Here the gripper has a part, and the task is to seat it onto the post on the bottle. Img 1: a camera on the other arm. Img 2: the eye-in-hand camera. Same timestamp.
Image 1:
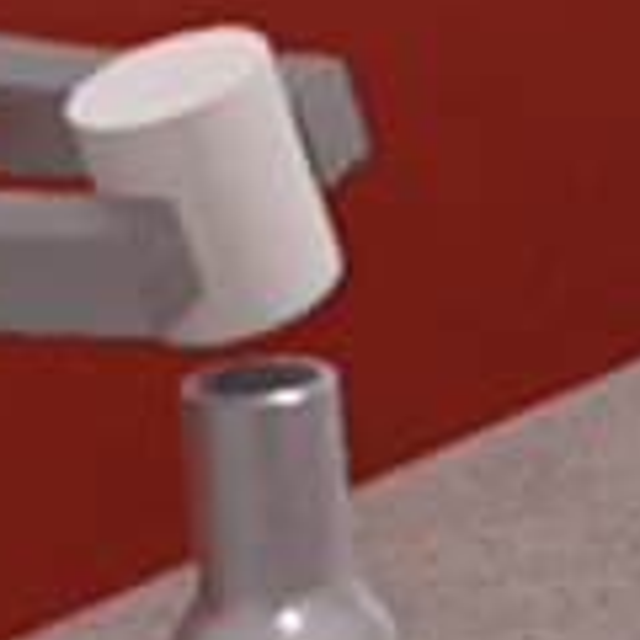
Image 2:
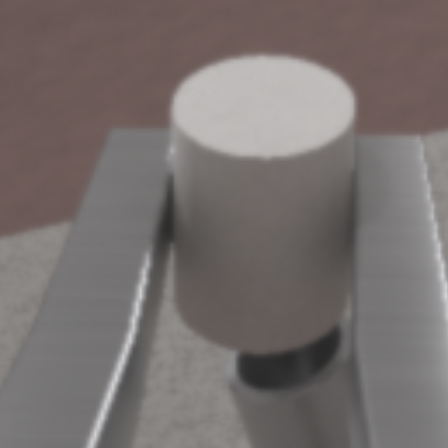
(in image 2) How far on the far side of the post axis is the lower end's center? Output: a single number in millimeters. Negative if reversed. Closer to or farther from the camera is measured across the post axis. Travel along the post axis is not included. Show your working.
Image 2: lower end at (261, 292), post at (288, 349)
Image 1: lower end at (243, 292), post at (257, 378)
Let g be the gap along the axis, d the offset away from image 2's camera, and s the offset to the right in image 2
s ≈ -0.6 mm
In image 2 it looks 5.7 mm out along the axis: 0.82 g + 0.58 d = 5.7
In image 1 it looks -0.4 mm across the axis (right is positive): 0.9 d - 0.43 s = -0.4
Solving: g = 7.5 mm, d = -0.7 mm
So: -0.7
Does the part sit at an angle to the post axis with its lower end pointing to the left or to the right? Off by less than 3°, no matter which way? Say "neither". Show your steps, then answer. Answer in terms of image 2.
Lower end at (261, 292)
20 mm back along its center line: (263, 114)
If it were straight, that would be at (200, 118)
The difference has a component of 61.0 px to the right
At about 10.45 px/mm, that's 61.0 / 10.45 = 5.8 mm
Its upper end leans asin(5.8 / 20) = 17° that way, so its lower end points to the left
So: Left
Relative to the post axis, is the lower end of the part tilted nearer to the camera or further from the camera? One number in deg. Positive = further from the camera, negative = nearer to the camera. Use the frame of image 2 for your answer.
7
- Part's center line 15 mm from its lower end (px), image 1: (189, 141)
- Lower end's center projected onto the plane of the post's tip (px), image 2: (284, 356)
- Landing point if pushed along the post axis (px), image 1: (251, 376)
